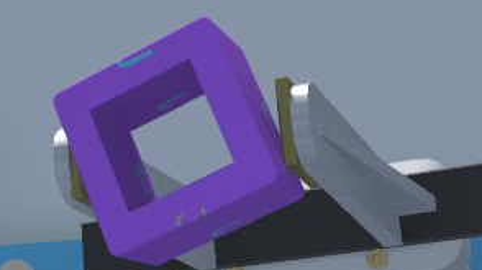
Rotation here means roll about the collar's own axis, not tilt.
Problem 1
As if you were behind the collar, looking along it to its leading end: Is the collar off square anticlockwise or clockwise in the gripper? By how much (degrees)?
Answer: 17° clockwise
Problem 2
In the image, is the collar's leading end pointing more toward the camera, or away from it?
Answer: toward
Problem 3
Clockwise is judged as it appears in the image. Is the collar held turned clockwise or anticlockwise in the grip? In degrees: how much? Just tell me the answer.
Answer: 17° anticlockwise
